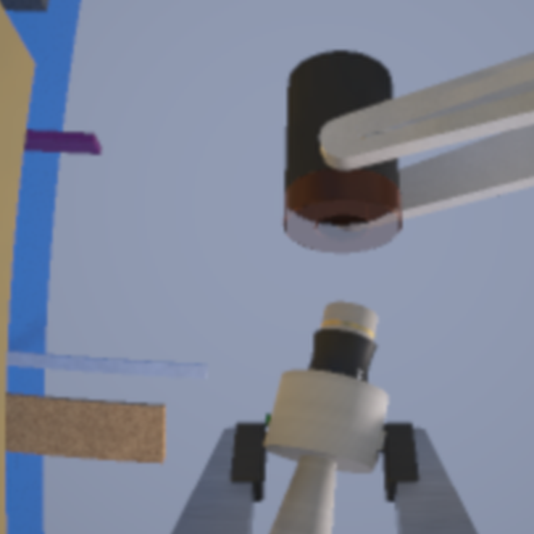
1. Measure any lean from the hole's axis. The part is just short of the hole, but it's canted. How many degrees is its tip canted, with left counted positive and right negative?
-13°
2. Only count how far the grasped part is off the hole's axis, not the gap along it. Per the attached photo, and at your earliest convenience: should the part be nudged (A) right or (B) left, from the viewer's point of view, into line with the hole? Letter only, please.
B
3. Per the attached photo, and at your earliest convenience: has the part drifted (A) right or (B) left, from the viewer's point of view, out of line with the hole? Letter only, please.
A
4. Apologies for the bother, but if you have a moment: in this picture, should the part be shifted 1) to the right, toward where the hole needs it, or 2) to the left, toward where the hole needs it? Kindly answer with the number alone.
2
